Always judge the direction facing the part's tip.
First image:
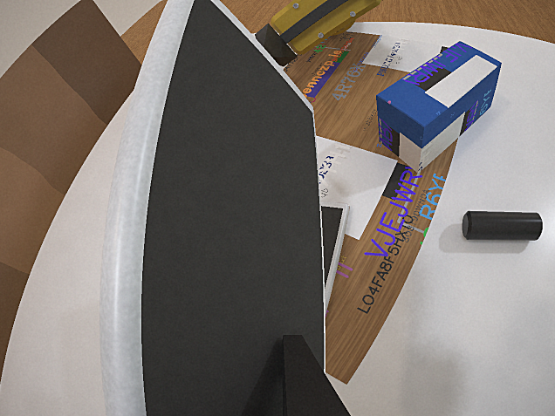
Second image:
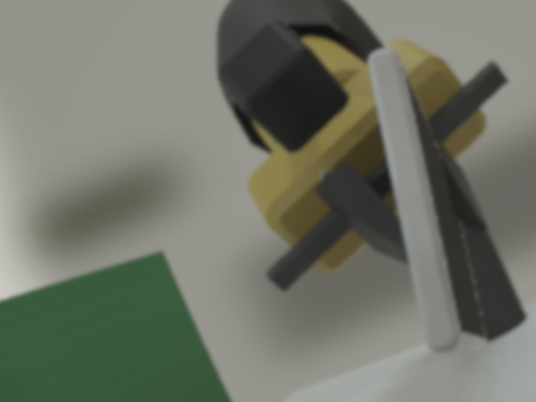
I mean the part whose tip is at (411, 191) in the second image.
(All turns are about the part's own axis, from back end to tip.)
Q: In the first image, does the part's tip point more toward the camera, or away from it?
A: Away
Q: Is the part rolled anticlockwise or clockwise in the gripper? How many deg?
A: Clockwise, 31°
